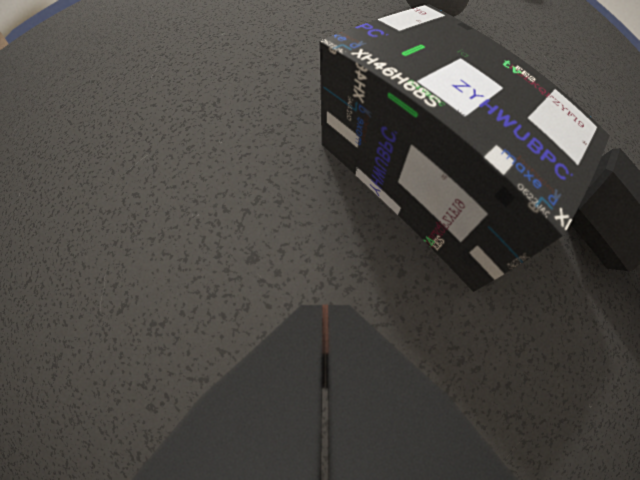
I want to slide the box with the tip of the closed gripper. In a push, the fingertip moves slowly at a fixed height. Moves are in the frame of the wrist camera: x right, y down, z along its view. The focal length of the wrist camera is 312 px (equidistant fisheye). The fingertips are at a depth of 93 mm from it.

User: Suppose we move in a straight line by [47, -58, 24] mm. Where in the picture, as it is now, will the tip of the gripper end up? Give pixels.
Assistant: [440, 157]

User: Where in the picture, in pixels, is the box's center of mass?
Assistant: [459, 133]

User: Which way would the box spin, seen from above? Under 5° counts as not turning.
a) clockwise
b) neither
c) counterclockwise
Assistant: b

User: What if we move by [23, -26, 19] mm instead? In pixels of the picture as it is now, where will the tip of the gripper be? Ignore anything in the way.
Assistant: [387, 236]

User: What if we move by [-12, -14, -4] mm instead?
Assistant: [284, 275]

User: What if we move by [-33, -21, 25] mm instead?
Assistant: [238, 249]

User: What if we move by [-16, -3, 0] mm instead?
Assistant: [274, 310]
